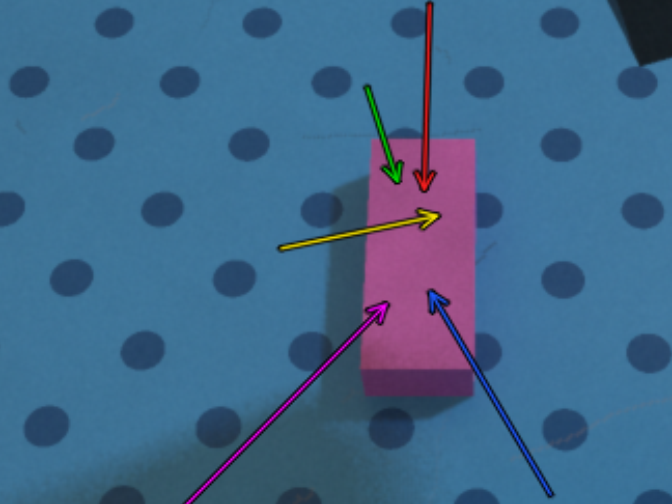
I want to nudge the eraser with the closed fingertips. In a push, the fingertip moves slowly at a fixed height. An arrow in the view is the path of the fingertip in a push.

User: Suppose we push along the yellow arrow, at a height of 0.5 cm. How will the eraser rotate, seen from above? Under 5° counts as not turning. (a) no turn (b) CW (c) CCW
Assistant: b

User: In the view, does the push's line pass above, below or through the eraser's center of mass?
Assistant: Above it

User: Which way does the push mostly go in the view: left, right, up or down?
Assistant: right

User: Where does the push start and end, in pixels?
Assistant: From (280, 248) to (436, 216)
